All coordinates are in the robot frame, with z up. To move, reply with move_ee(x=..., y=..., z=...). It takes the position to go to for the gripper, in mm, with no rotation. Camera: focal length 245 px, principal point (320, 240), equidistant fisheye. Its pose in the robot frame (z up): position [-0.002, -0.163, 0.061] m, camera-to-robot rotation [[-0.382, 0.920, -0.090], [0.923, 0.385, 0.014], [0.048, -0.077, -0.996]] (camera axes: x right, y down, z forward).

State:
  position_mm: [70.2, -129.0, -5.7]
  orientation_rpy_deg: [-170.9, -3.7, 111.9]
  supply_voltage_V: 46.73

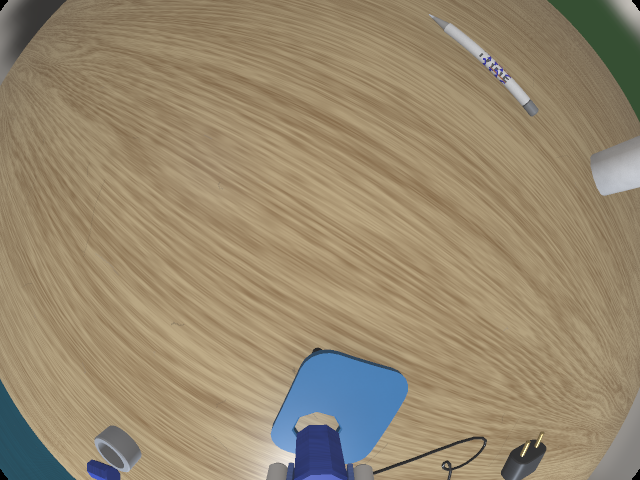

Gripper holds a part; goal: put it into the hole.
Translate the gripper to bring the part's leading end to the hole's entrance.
move_ee(x=71.1, y=-128.5, z=-12.8)
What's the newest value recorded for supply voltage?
46.73 V
